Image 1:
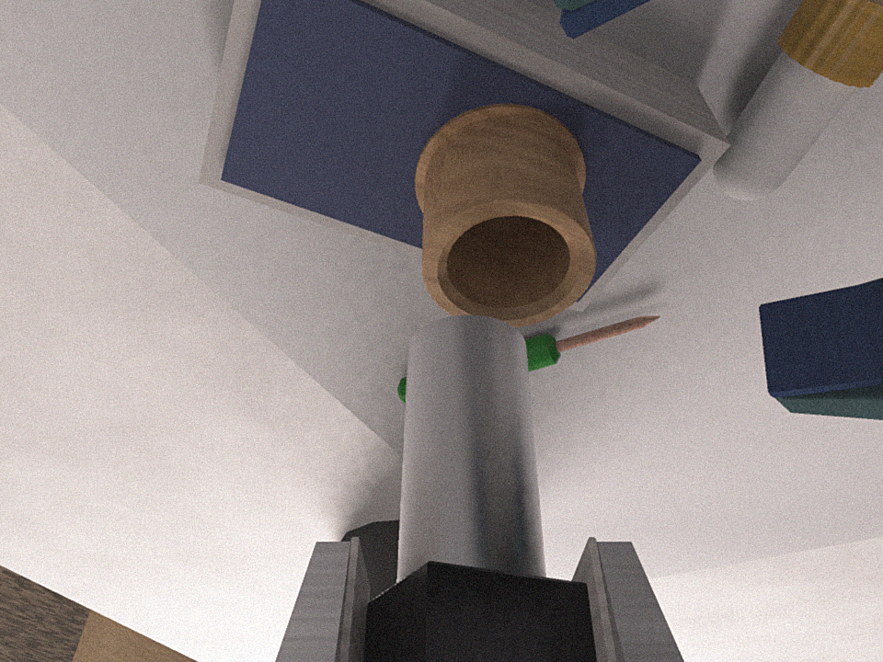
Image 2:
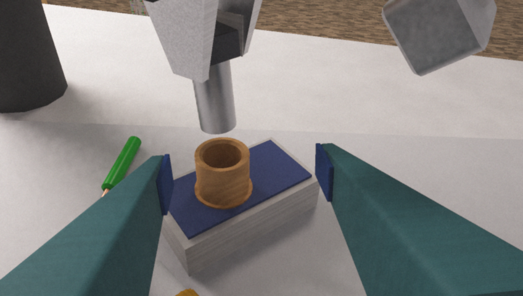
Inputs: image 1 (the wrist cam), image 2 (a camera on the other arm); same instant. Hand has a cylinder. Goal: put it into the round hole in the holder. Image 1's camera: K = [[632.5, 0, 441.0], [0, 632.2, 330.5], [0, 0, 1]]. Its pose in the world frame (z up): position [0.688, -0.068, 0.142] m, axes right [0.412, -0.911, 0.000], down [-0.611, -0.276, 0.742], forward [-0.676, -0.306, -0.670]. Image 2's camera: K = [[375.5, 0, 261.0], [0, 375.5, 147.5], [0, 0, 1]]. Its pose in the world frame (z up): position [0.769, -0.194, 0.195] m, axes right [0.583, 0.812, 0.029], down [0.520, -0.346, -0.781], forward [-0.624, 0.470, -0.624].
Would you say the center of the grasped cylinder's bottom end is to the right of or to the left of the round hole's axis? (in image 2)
left
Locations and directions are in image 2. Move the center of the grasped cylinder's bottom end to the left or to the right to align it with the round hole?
right
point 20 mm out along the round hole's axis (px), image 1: (517, 355)
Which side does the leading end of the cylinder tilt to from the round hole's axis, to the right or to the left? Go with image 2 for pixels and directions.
right
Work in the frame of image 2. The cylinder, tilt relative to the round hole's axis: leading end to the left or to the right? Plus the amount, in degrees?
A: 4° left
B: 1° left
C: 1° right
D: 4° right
D
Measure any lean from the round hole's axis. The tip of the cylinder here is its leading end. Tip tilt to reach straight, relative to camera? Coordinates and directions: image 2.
4° away from the camera.
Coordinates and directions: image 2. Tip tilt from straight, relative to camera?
4° toward the camera.
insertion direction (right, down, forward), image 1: [0.00, -0.74, 0.67]
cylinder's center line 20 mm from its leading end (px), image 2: (214, 93)
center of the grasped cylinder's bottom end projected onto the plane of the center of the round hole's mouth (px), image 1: (465, 299)
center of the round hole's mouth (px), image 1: (508, 271)
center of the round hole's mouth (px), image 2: (222, 153)
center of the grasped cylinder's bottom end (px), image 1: (467, 350)
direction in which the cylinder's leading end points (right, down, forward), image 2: [0.05, 0.81, 0.58]
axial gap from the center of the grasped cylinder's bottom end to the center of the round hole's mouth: 12.8 mm
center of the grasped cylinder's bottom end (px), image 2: (218, 124)
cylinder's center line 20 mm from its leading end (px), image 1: (469, 453)
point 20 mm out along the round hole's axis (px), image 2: (220, 124)
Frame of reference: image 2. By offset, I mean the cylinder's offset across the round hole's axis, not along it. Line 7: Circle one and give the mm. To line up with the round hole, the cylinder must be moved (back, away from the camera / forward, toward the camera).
Forward, toward the camera, 10.7 mm
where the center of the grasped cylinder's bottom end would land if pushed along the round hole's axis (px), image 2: (219, 142)
